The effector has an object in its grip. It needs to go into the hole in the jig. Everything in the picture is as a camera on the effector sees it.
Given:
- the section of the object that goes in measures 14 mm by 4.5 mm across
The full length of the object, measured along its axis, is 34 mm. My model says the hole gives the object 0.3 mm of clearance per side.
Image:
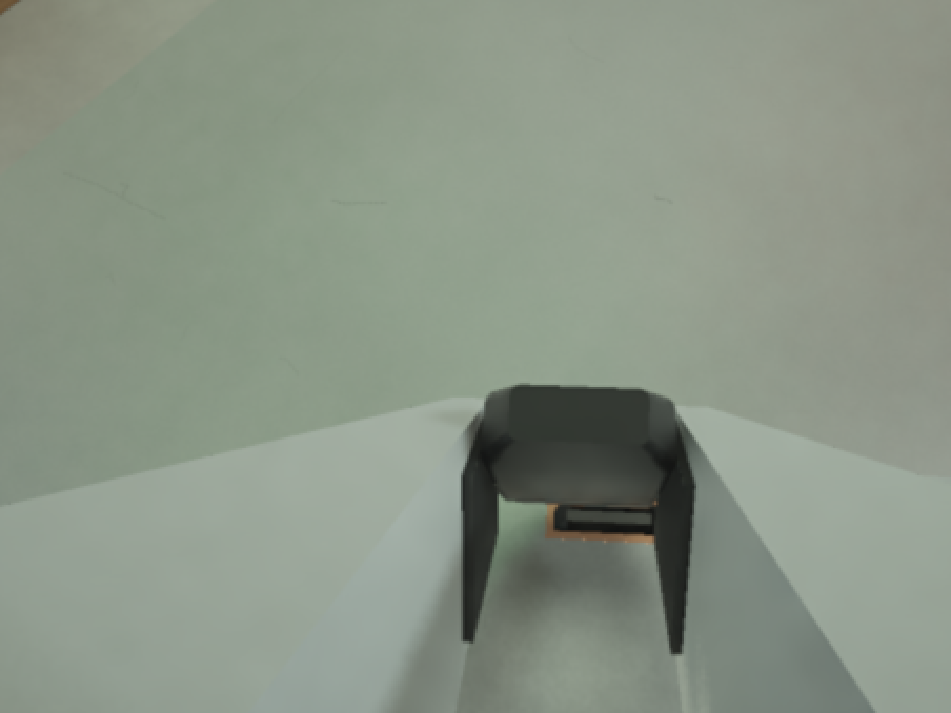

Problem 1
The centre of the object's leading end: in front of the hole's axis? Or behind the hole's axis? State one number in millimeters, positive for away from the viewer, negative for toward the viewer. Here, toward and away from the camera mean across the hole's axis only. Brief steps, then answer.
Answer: Tip at [578, 487], hole at [609, 515]
Gap along the axis ≈ 8.9 mm
Pushed straight in, it lands at [577, 510]
Its miss has a component of 1.4 px away from the viewer
Scale that way ≈ 7.31 px/mm
Offset = 1.4 / 7.31 = 0.2 mm
Answer: 0.2
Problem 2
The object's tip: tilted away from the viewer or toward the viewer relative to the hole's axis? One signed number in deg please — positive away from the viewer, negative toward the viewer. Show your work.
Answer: If it were straight, the object would be seen about 19° from end-on
It's seen about 10° from end-on
Its upper end leans 19 - 10 = 9° toward the viewer, so its tip points away from the viewer
Answer: 9
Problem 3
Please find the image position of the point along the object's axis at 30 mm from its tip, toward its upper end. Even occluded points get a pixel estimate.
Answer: [578, 426]
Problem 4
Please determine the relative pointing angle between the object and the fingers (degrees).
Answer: 36°
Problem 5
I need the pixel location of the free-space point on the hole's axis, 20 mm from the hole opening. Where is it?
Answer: [617, 460]
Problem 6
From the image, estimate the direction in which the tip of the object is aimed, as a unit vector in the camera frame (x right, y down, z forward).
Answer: [0.05, 0.33, 0.94]
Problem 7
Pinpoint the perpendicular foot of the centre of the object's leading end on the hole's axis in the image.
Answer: [612, 493]
